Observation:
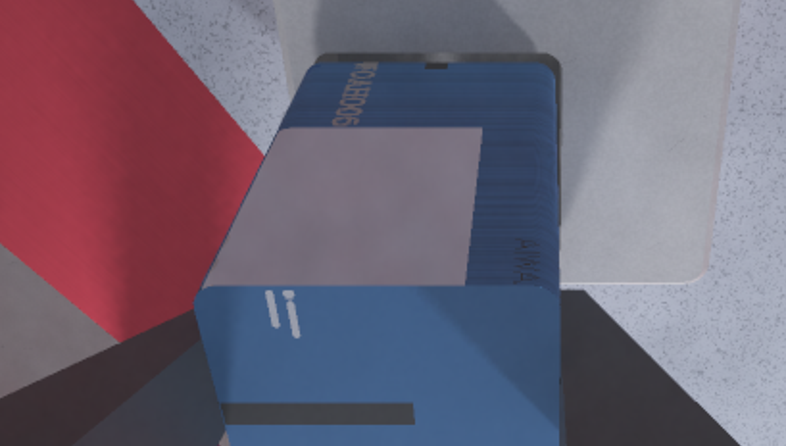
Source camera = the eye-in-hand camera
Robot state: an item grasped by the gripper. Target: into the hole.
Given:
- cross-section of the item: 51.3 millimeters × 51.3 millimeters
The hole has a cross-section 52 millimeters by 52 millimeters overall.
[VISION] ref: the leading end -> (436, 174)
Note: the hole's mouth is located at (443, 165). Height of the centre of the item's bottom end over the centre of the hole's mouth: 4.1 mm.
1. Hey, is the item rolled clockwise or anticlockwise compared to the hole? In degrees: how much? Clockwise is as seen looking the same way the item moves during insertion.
0.0°
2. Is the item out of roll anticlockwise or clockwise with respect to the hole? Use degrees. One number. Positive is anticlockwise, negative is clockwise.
0.0
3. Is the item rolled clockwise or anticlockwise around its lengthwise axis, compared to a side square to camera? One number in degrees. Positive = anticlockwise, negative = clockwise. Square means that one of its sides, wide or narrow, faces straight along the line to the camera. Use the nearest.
12.8
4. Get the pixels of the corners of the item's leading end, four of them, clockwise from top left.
(301, 62), (555, 62), (553, 271), (334, 271)
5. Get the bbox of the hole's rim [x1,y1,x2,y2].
[309, 52, 562, 262]
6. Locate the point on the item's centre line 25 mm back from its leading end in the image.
(425, 236)
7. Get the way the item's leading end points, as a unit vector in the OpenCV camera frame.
[0.00, -0.59, 0.81]
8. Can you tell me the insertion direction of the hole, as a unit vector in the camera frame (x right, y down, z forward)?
[0.00, -0.59, 0.81]
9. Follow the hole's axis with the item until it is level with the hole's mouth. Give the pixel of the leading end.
(438, 165)
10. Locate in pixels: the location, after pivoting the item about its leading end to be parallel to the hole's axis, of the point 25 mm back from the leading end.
(425, 236)
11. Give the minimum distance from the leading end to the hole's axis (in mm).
1.2
